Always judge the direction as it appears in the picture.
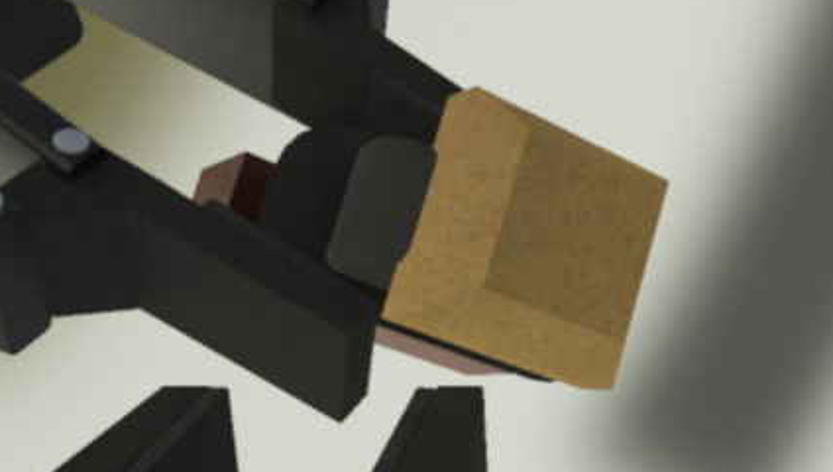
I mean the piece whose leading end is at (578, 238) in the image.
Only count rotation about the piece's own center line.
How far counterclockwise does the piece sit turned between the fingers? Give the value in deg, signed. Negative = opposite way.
32

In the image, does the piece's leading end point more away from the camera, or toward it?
toward
